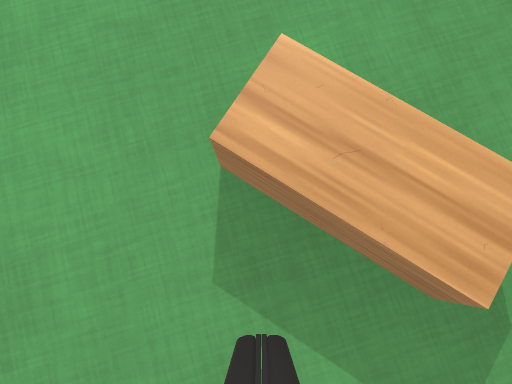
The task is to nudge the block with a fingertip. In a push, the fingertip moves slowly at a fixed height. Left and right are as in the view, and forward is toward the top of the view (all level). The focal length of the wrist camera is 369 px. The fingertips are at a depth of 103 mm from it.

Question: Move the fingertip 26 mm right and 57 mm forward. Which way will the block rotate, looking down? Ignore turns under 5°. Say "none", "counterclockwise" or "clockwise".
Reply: clockwise

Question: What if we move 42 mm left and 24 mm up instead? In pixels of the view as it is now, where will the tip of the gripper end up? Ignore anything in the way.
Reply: [71, 362]

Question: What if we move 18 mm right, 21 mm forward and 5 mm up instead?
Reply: [326, 265]

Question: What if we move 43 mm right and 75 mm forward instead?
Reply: [395, 91]
